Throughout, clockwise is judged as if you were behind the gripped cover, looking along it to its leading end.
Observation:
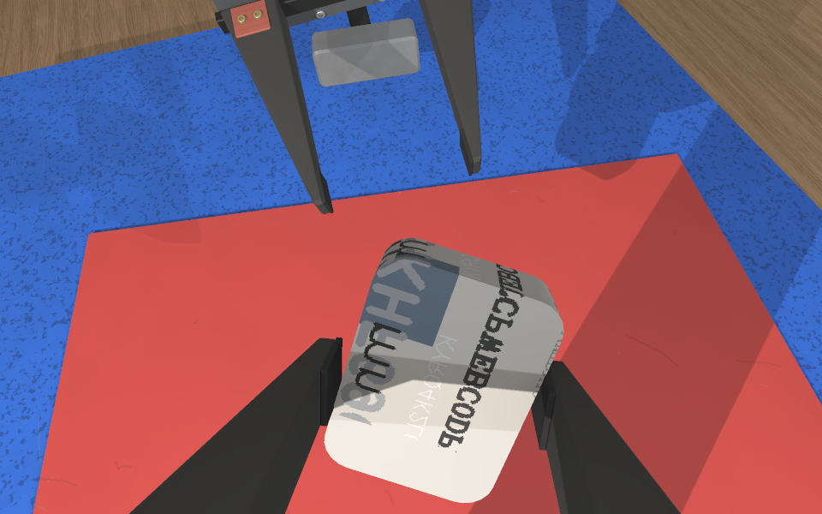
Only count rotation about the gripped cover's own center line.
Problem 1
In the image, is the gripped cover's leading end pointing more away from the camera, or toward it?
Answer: Away
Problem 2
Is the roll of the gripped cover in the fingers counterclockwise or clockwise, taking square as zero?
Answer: Clockwise
